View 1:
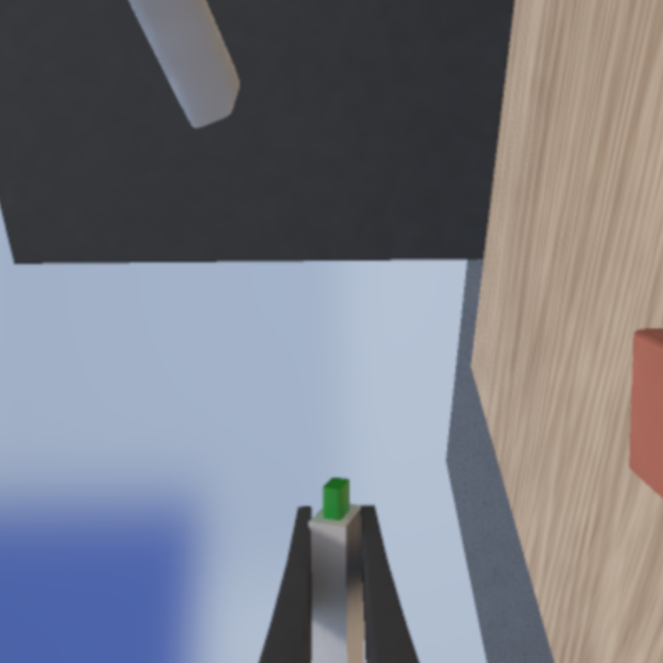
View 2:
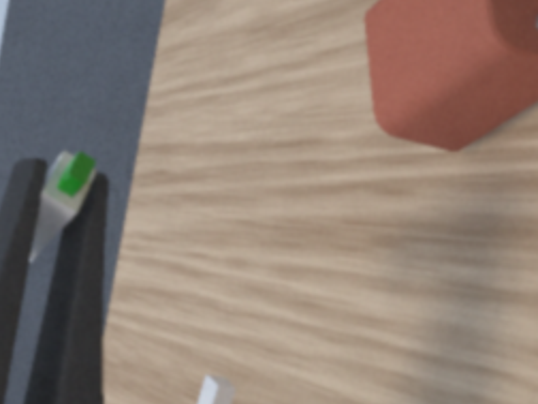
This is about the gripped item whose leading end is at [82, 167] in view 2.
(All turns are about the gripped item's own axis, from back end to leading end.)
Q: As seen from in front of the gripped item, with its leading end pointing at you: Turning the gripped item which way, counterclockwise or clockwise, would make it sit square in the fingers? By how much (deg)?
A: Counterclockwise, 20.6°

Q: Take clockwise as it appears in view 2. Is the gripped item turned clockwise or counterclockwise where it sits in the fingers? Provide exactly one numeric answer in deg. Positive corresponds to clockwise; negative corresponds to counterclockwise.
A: 20.6

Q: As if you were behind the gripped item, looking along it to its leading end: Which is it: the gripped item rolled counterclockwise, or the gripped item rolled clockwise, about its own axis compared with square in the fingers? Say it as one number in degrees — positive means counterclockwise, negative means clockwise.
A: 20.6
